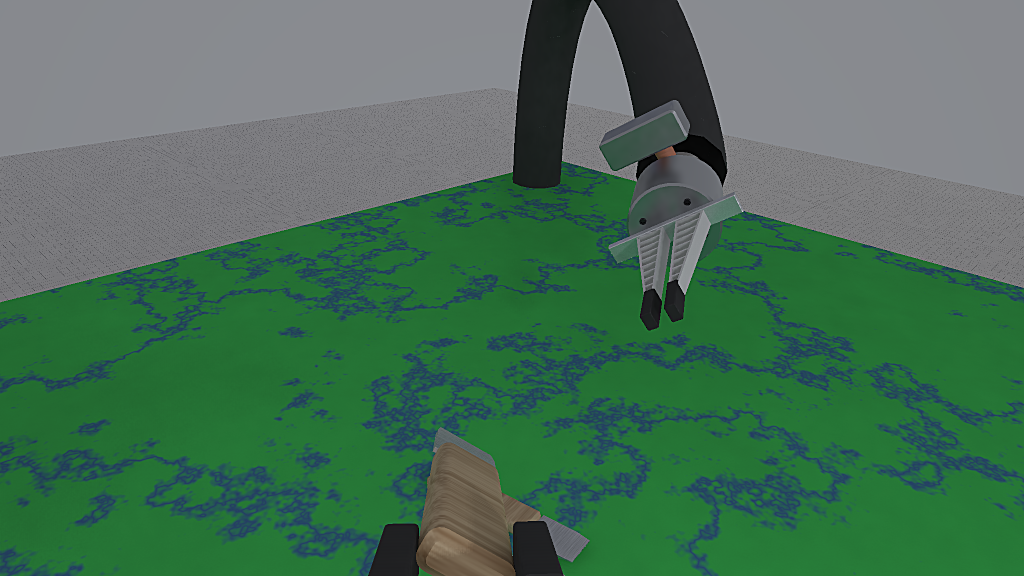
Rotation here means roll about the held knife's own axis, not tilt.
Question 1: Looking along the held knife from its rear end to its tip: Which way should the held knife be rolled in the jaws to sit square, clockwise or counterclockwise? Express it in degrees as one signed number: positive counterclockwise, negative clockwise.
+30
